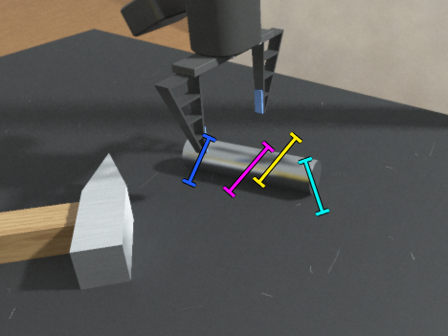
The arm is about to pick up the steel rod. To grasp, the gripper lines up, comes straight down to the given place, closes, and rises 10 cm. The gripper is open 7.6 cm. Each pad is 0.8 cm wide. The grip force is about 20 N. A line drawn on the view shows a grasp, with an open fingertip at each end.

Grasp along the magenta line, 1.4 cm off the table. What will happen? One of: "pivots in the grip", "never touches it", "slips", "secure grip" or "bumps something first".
secure grip
